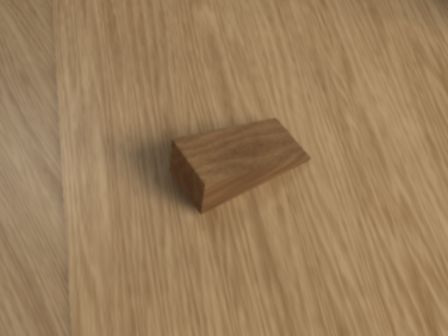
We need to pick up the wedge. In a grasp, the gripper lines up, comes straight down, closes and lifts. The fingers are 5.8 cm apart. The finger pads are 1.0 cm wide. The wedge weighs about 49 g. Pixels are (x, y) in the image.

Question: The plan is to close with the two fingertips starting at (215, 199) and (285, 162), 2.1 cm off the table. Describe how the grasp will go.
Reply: A finger hits the wedge on the way in.
